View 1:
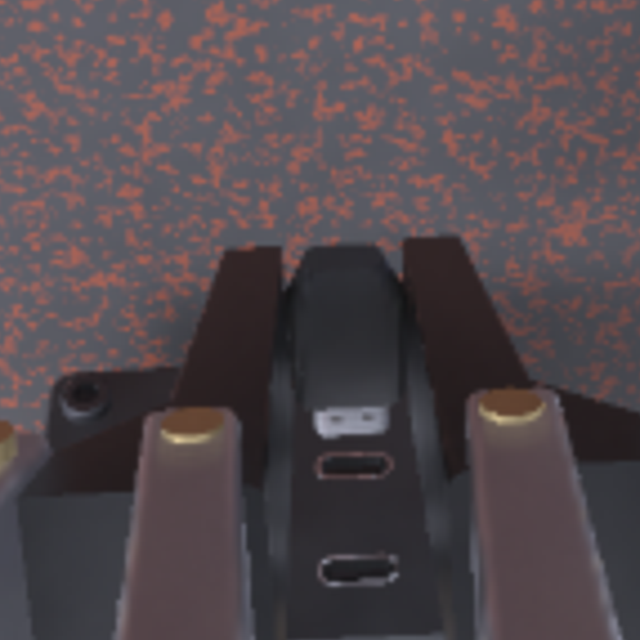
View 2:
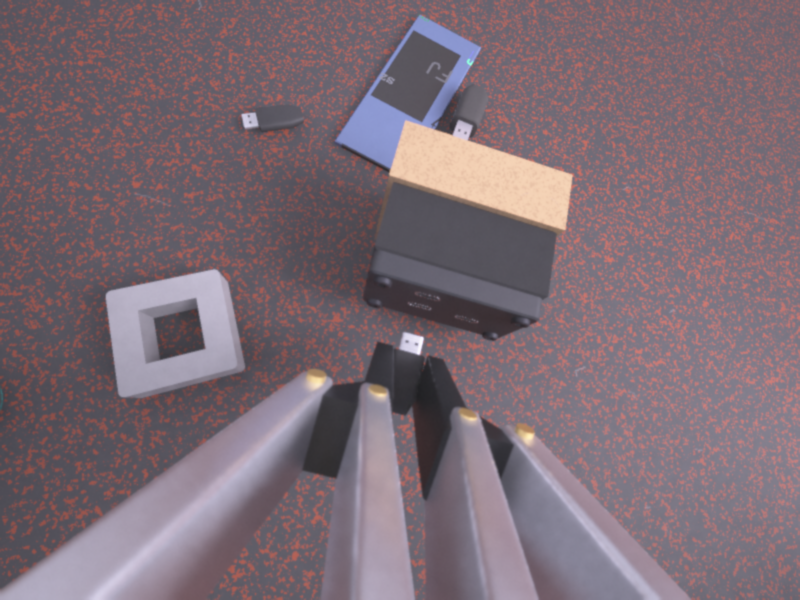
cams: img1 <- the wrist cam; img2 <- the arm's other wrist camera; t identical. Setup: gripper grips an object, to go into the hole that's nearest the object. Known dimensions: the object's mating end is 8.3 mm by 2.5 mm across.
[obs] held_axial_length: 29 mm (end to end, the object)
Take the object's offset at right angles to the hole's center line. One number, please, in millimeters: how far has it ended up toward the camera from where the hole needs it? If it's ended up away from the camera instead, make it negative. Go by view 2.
+3 mm

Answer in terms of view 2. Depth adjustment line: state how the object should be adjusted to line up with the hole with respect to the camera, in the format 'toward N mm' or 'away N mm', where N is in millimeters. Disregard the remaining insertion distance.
away 3 mm
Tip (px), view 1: (352, 426)
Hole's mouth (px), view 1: (353, 465)
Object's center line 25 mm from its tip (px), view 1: (343, 283)
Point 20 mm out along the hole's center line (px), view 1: (347, 365)
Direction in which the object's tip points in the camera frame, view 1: [0.04, 0.76, 0.65]
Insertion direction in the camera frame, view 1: [0.04, 0.76, 0.65]
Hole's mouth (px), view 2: (419, 305)
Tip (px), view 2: (413, 334)
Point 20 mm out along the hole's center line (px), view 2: (407, 355)
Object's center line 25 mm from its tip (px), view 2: (397, 401)
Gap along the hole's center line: 13 mm
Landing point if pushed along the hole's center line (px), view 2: (420, 303)
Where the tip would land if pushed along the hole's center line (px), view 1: (356, 486)
